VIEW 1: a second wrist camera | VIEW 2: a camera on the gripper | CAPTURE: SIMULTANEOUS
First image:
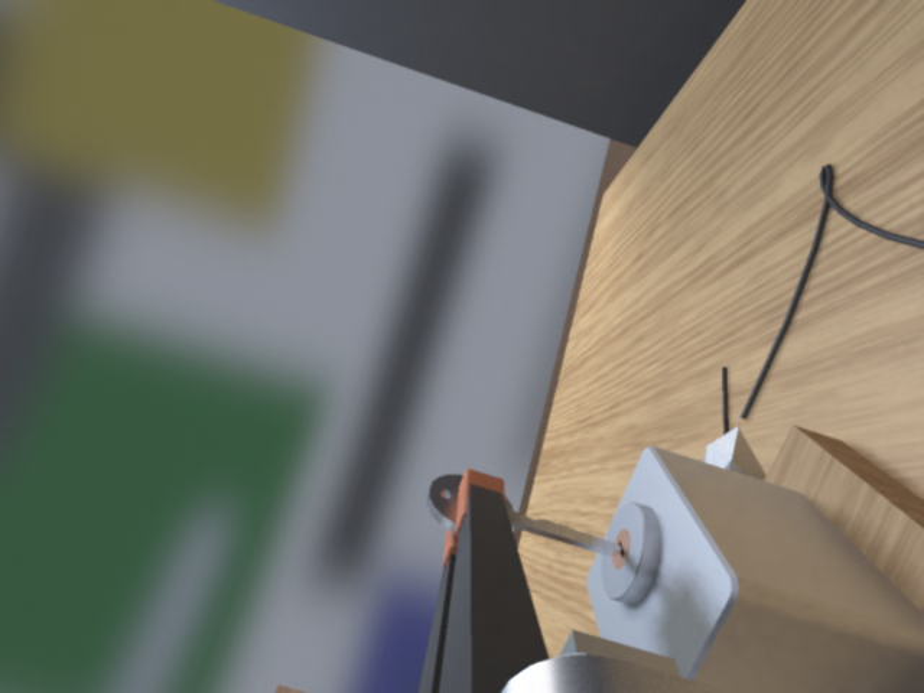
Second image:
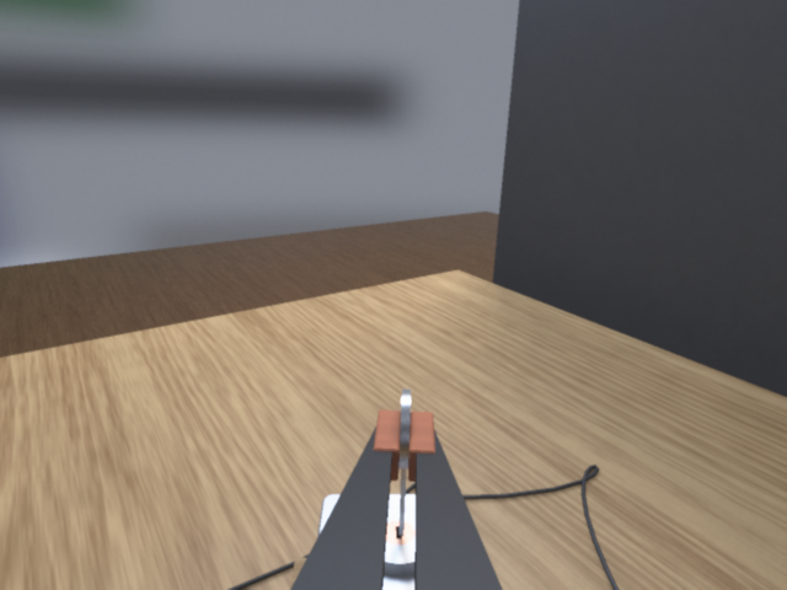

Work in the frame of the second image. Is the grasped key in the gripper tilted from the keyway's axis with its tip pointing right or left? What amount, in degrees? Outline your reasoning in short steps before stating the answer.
Tip at (401, 534)
50 mm back along its center line: (405, 419)
If it were straight, that would be at (405, 419)
The difference has a component of 0.5 px left
At about 2.94 px/mm, that's 0.5 / 2.94 = 0.2 mm
Its tail end leans asin(0.2 / 50) = 0° that way
Answer: 0 degrees
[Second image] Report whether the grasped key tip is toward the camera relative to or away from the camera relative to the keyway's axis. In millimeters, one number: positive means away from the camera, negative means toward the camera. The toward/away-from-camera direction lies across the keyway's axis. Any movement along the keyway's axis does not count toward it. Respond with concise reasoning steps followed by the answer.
The second image: tip at (401, 534), keyway at (398, 532)
The first image: tip at (619, 550), keyway at (621, 549)
Let g be the gap along the axis, d the offset away from the second image's camera, and s the offset to the right in the second image
s ≈ 1.1 mm
In the second image it looks -0.6 mm out along the axis: 0.71 g + 0.7 d = -0.6
In the first image it looks 0.4 mm out along the axis: 0.92 g + 0.32 d - 0.21 s = 0.4
Solving: g = 1.5 mm, d = -2.4 mm
Answer: -2.4
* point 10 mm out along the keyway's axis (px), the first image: (590, 539)
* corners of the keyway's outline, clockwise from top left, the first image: (620, 539), (625, 552), (622, 558), (617, 545)
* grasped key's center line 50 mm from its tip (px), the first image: (459, 502)
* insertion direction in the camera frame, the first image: [0.95, 0.30, 0.06]
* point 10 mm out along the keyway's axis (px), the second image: (399, 511)
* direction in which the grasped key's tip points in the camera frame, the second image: [-0.02, 0.94, 0.34]
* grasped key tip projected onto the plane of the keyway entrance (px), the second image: (401, 537)
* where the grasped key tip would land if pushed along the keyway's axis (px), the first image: (624, 551)
